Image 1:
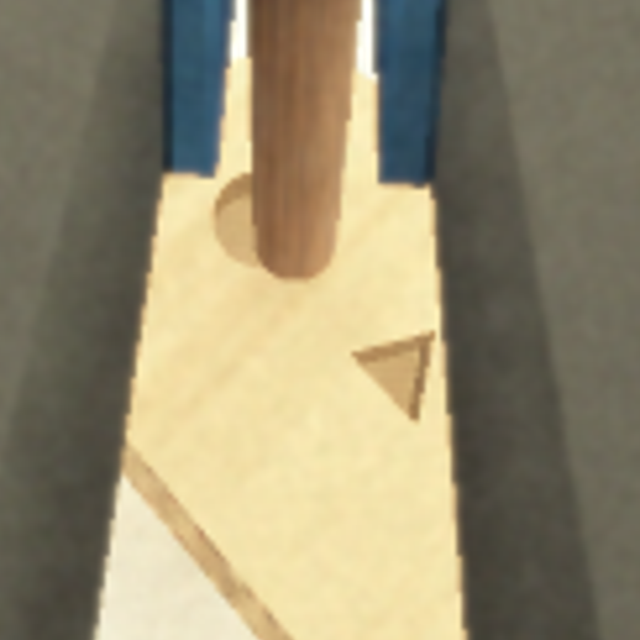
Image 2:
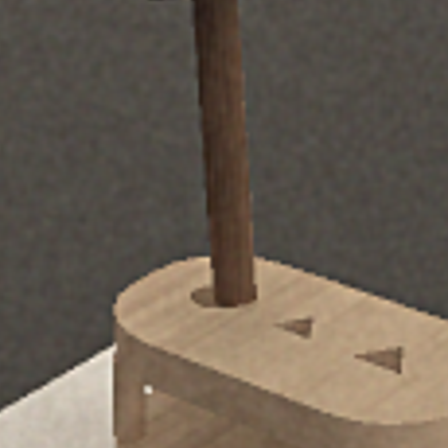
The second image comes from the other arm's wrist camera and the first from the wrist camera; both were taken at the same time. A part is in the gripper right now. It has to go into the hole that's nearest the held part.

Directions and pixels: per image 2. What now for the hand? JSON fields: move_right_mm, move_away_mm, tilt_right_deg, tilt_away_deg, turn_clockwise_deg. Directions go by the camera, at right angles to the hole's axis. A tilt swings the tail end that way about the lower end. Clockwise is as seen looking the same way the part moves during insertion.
{"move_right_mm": -2.9, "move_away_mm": 1.1, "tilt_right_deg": 5, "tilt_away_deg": -3, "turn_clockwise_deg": 0}
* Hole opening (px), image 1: (259, 218)
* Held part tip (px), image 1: (295, 238)
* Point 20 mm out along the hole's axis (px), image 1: (278, 136)
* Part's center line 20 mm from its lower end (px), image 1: (299, 137)
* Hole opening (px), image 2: (215, 296)
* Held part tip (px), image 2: (235, 298)
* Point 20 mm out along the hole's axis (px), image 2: (217, 173)
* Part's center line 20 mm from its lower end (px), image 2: (226, 170)
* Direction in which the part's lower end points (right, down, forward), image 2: [0.12, 0.91, 0.40]
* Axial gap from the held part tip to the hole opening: 0 mm
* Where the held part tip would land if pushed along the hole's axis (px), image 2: (235, 300)
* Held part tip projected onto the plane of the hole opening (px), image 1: (294, 240)

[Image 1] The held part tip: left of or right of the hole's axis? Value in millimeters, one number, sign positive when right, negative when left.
3

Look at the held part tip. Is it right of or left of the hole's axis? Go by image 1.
Right
